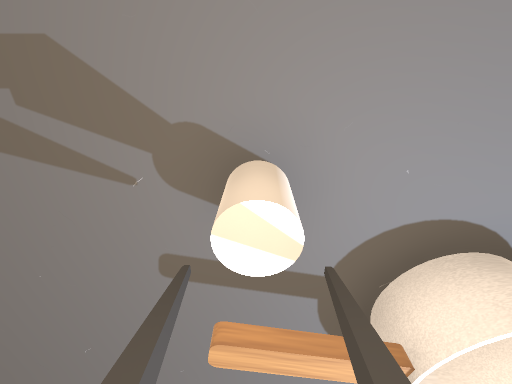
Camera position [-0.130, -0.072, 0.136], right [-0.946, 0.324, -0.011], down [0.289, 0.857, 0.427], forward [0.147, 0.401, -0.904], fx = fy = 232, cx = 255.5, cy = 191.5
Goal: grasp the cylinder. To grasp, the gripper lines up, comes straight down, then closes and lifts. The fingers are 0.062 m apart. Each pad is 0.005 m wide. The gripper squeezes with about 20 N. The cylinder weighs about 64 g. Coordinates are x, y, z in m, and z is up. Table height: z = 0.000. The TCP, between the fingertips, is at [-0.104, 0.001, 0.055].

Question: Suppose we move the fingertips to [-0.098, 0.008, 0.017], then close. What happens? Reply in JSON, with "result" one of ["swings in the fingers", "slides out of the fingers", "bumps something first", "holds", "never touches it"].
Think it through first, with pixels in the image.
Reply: Open fingertips: [202, 234] and [301, 235]
Their height above the table: 0.017 m
Way in: clear.
The fingers overlap it by 0.036 m from their tips.
They meet a corner or a slope.
That's too steep for friction to hold.
Answer: {"result": "slides out of the fingers"}

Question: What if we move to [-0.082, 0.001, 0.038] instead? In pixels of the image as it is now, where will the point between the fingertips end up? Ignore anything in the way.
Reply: [218, 256]

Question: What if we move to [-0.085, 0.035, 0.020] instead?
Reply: [246, 275]
